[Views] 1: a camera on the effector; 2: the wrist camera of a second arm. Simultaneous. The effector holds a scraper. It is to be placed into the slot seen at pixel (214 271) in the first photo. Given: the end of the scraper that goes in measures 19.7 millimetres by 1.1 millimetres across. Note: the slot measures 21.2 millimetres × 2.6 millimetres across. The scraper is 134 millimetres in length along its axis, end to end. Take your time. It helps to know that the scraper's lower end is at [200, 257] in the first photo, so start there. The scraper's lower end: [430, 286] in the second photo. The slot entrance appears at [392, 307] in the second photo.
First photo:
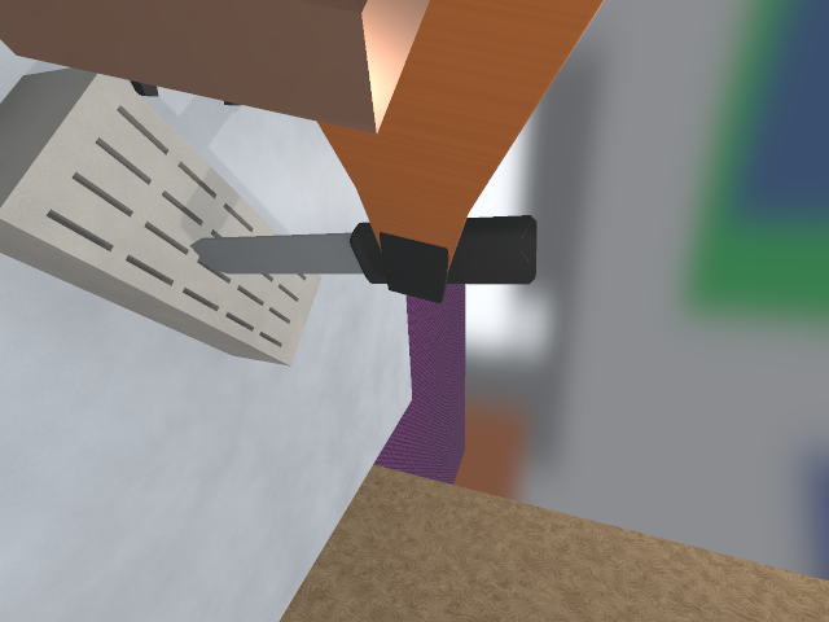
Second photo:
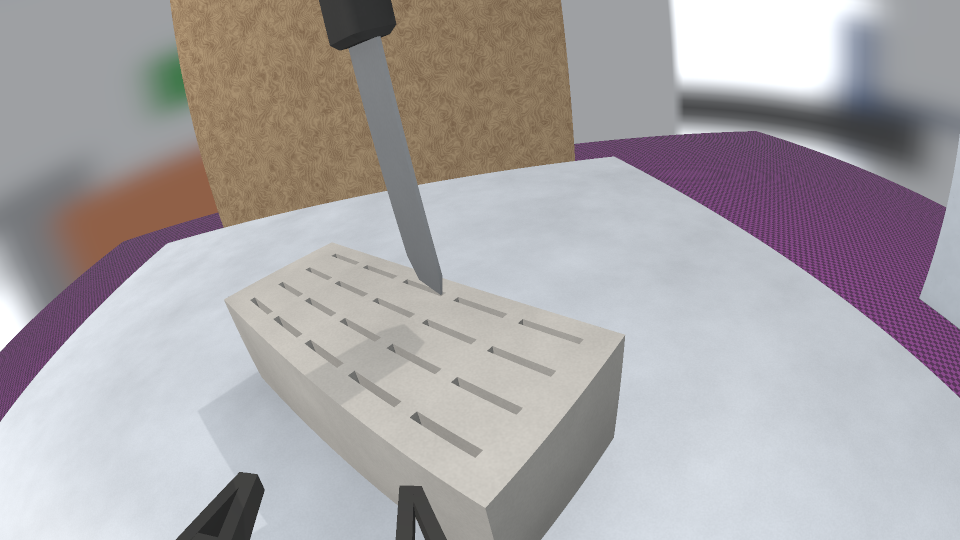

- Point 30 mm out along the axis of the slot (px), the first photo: [266, 275]
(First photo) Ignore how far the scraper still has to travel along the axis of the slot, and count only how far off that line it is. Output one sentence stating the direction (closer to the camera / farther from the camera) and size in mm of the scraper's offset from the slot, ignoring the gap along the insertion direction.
The scraper is 18.6 mm closer to the camera.
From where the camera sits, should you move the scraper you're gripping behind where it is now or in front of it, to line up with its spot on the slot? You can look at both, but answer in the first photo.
Behind
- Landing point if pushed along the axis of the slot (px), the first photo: [179, 255]
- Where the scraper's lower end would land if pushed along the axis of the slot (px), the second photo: [437, 318]
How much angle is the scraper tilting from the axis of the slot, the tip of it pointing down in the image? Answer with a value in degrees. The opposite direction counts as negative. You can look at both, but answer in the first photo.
4
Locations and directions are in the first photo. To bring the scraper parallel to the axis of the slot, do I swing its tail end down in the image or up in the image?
Down
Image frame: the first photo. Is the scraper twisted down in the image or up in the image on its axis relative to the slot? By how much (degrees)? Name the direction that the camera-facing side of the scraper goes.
Up, 14°
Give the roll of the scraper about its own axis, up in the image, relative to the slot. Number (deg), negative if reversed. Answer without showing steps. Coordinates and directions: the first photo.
14
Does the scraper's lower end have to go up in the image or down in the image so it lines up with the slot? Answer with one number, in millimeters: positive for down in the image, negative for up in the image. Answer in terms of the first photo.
5.6
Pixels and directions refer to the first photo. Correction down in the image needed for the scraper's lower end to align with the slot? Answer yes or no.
Yes
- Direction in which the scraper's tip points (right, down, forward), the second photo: [0.18, 0.84, 0.52]
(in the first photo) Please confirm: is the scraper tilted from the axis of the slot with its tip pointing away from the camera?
No
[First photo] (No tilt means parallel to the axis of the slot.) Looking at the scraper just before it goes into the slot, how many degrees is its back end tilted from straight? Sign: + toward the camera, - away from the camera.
-2°
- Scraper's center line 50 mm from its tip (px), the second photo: [385, 128]
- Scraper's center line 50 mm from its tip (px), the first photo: [305, 255]
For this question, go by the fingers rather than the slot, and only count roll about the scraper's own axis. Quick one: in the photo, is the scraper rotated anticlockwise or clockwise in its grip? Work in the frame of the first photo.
It's rotated clockwise in its grip.
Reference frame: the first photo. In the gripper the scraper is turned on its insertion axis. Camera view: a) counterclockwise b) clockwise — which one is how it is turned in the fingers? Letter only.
b
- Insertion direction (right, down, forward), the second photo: [0.12, 0.87, 0.47]
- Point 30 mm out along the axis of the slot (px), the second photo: [371, 228]
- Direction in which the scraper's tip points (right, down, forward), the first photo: [-0.96, -0.03, 0.29]
